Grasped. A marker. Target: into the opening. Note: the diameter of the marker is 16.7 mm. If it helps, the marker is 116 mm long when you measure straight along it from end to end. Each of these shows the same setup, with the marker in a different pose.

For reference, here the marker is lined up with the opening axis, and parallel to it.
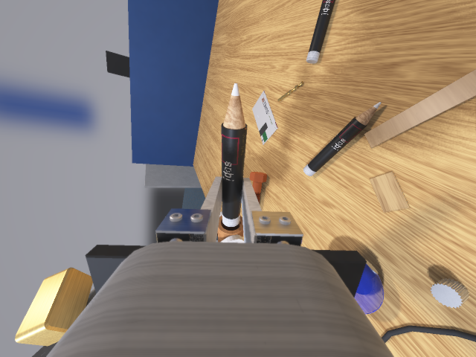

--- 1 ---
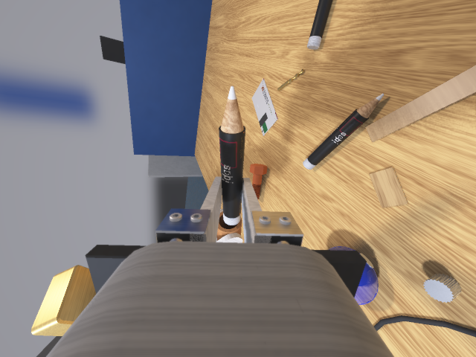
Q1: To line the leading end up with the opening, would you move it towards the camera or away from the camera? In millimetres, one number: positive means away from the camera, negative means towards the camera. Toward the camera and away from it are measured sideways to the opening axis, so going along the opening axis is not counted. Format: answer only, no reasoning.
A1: 0.2
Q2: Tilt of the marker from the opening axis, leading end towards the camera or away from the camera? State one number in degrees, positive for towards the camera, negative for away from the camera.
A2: 0
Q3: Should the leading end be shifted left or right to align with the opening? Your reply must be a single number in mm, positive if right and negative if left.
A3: -3.3
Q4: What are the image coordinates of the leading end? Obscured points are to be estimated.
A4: x=232, y=218
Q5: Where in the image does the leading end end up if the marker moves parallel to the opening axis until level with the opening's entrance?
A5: x=232, y=220

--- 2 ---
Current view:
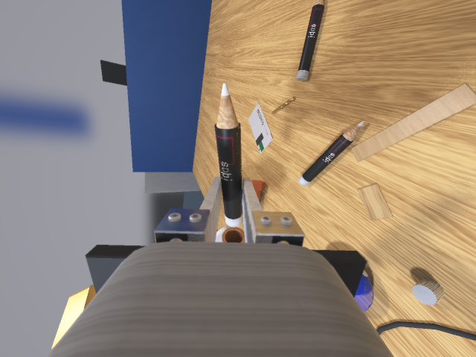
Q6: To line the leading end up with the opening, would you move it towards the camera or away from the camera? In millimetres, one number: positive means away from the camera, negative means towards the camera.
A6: 3.3
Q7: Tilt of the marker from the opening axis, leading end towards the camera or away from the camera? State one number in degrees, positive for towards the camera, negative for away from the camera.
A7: 0
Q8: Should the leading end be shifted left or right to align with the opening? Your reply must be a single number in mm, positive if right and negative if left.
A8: -0.2
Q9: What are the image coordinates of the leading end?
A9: x=234, y=220
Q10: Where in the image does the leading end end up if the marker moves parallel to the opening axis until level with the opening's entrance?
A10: x=234, y=239

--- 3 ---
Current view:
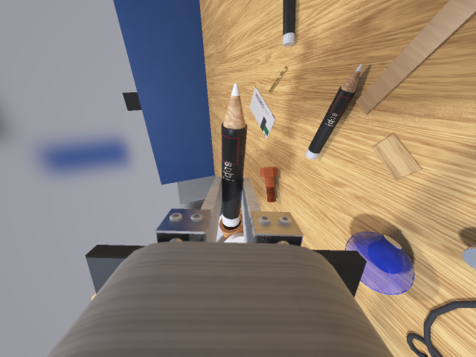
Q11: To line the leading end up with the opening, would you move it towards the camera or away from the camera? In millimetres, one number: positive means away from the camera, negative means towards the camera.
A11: 5.3
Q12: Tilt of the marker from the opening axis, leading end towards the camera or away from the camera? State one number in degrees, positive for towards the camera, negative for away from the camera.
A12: -5
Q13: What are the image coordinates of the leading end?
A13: x=231, y=220
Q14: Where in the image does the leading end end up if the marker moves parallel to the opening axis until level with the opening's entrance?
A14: x=233, y=225

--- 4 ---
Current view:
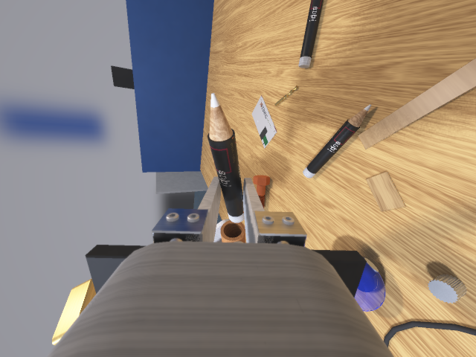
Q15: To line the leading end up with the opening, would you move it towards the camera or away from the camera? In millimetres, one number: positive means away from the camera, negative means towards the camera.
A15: -2.4
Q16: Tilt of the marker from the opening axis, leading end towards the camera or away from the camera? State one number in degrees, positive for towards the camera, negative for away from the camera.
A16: -10
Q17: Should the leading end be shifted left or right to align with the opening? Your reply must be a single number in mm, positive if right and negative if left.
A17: -5.4
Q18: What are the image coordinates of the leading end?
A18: x=237, y=215
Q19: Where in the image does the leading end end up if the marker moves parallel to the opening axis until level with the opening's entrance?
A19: x=237, y=227

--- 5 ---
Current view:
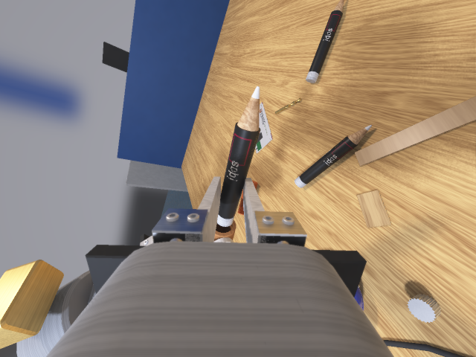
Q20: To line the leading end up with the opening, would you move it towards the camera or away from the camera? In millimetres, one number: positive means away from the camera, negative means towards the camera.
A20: -2.8
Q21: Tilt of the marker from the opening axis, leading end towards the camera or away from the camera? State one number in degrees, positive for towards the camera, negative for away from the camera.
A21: -2
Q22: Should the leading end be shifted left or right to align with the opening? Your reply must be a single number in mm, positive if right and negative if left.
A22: -0.8
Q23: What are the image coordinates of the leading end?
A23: x=224, y=220
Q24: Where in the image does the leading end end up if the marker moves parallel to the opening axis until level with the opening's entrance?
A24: x=223, y=222

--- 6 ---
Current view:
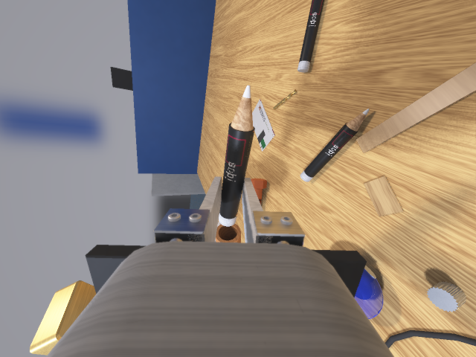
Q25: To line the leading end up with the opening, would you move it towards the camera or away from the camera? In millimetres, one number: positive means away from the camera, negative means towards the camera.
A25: -1.7
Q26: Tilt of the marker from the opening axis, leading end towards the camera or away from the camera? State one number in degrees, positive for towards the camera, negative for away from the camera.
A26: -3
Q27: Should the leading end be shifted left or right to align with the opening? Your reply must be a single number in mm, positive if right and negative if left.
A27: -0.1
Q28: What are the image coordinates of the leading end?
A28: x=227, y=219
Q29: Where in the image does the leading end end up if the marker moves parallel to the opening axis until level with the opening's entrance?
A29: x=227, y=230

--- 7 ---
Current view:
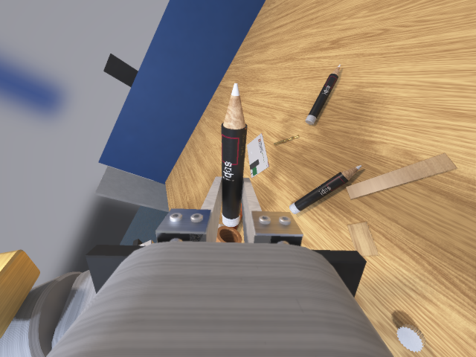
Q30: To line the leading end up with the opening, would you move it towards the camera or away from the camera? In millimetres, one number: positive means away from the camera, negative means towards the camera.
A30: -5.7
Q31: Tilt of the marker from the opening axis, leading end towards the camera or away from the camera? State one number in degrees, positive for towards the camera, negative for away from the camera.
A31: -17
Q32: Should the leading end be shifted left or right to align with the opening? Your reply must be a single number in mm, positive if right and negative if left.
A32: 4.4
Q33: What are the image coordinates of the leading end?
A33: x=231, y=220
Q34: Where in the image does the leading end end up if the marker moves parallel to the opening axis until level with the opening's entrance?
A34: x=226, y=230
